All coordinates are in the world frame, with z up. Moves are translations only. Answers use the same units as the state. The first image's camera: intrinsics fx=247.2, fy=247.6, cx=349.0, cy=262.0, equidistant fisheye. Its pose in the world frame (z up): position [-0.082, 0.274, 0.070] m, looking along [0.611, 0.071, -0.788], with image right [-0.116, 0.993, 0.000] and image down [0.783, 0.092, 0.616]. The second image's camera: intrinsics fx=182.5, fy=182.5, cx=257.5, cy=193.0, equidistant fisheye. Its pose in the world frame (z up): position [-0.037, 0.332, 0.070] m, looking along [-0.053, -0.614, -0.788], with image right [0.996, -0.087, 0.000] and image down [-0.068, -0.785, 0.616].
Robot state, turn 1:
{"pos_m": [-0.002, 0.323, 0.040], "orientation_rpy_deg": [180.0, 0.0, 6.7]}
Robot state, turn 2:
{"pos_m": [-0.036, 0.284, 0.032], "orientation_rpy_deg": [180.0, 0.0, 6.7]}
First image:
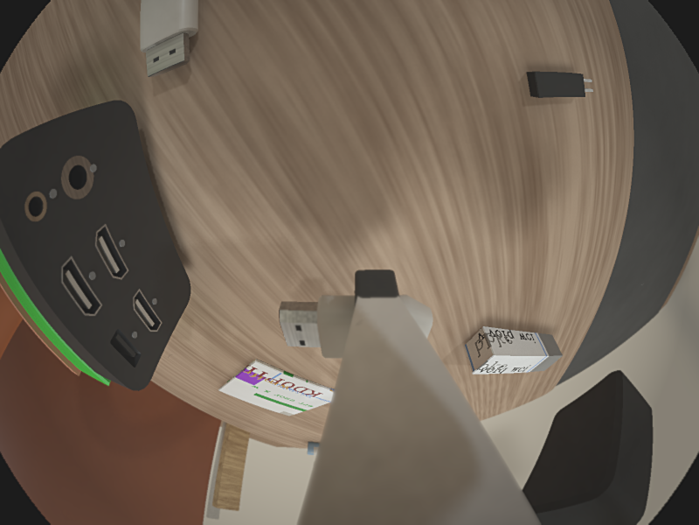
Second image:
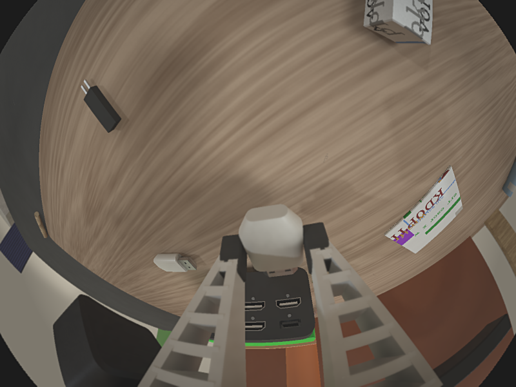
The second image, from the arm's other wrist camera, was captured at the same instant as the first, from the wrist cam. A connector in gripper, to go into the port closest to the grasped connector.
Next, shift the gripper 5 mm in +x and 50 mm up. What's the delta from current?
[0.005, 0.000, 0.050]

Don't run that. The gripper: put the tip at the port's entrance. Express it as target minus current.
[0.006, -0.047, 0.000]
